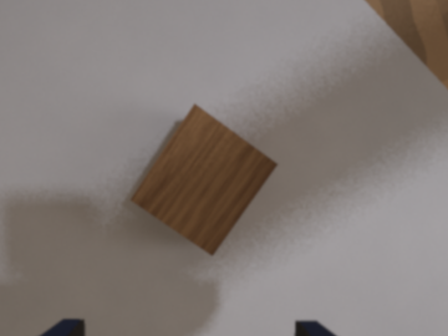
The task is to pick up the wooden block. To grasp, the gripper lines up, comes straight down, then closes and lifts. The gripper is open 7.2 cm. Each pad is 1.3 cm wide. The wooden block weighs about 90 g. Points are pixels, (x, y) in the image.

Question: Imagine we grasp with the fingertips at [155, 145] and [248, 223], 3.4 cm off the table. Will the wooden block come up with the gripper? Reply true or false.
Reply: true
